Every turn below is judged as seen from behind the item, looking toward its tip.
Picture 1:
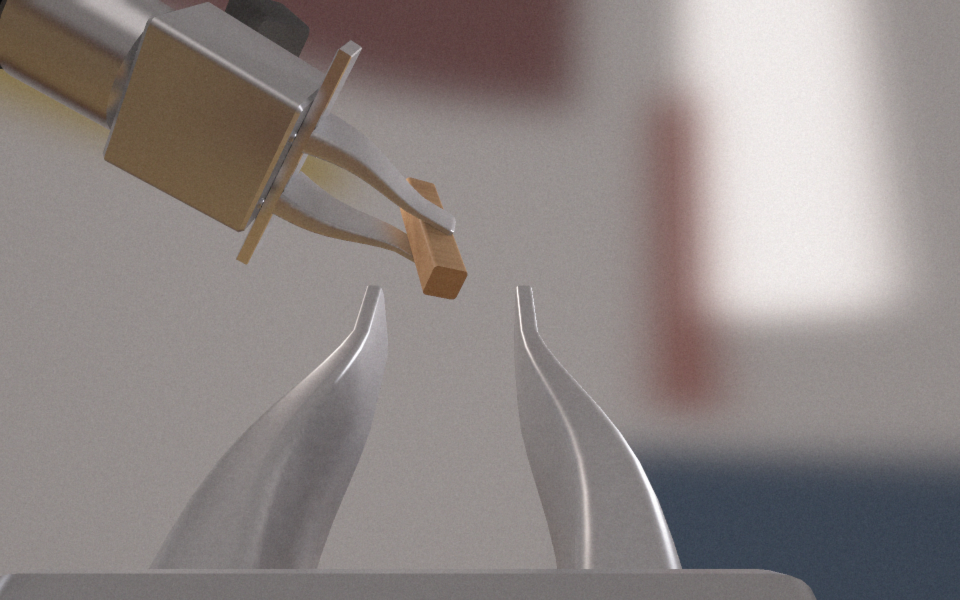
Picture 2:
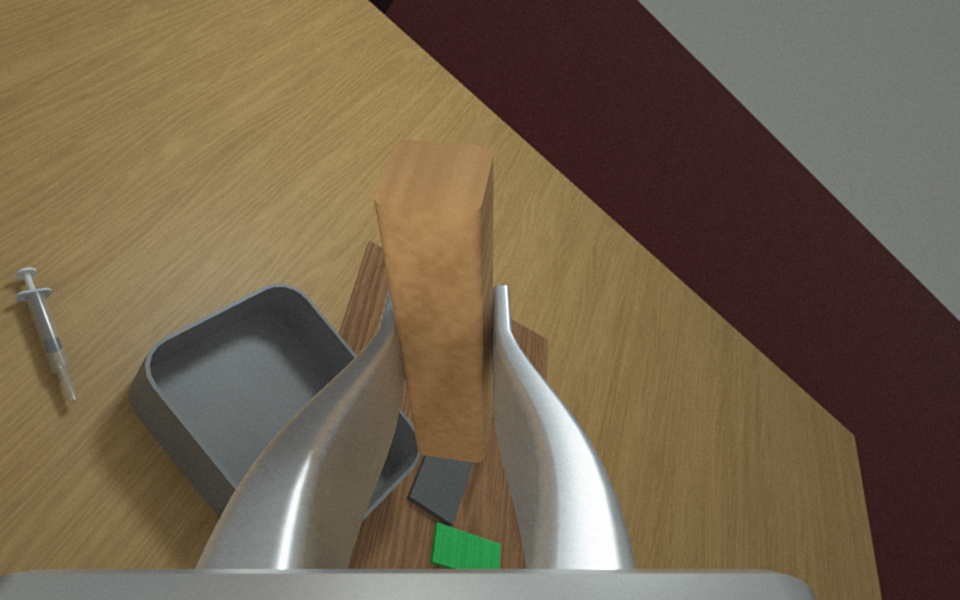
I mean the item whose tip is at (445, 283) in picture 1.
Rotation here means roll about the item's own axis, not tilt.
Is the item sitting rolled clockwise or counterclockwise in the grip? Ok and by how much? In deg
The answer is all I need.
clockwise, 9°
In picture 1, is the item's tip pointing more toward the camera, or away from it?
toward
